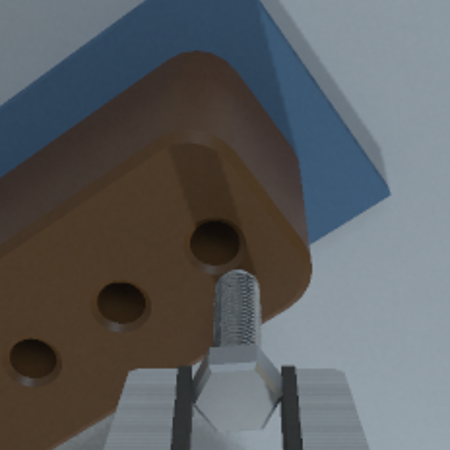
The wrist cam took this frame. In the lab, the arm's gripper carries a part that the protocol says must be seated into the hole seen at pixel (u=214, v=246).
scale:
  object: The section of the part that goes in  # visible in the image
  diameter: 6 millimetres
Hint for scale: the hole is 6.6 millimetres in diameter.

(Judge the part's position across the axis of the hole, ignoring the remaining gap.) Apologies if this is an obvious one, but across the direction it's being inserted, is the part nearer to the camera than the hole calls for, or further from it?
further

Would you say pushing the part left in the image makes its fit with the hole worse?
No
